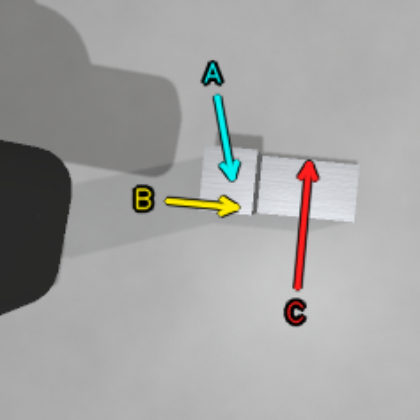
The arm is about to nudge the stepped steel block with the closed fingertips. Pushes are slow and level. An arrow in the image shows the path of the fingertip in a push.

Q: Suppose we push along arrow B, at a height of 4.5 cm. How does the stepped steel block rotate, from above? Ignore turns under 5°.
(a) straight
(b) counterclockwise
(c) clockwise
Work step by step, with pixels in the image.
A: The push goes from (167, 201) to (235, 207).
In the image, it goes mostly right.
The center of mass is at (261, 184).
The push's line passes below the center of mass.
Pushing right, below the center of mass, turns it counterclockwise.
Answer: b
